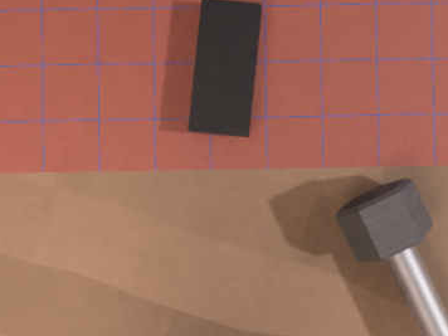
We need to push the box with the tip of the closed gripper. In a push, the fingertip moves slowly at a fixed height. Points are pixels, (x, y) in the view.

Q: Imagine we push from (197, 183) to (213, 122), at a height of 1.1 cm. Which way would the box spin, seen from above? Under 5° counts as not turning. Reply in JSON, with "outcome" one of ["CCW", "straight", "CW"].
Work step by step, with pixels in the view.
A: In the view, it goes mostly up.
The center of mass is at (225, 68).
The push's line passes through the center of mass.
Pushing up, through the center of mass, slides it with almost no turn.
Answer: {"outcome": "straight"}
